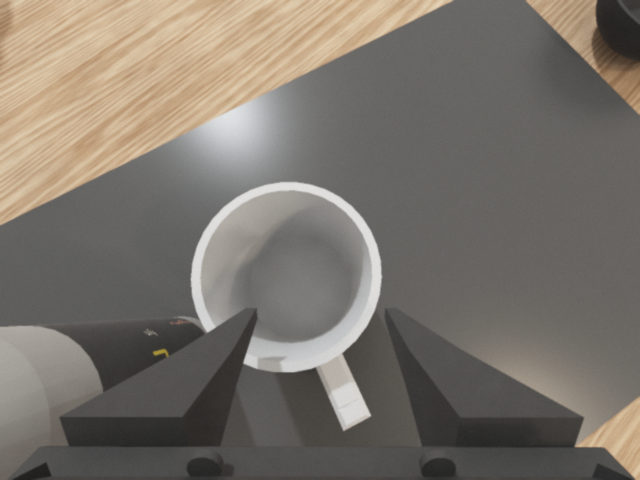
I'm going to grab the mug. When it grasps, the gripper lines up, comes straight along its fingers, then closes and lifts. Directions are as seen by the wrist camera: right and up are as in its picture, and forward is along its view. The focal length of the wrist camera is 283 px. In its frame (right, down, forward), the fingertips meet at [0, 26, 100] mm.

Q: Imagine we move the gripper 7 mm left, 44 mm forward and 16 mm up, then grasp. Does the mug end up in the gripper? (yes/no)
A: no

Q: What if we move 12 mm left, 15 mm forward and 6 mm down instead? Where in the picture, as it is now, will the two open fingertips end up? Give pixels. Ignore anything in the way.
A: [234, 319] and [345, 319]

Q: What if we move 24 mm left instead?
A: [188, 312] and [315, 312]

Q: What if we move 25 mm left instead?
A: [187, 312] and [315, 312]

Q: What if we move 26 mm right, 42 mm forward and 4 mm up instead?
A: [326, 282] and [416, 282]

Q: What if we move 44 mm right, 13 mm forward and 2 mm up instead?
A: [375, 300] and [488, 300]

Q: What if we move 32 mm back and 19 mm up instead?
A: [228, 267] and [414, 267]

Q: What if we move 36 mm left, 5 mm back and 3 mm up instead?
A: [147, 307] and [281, 307]
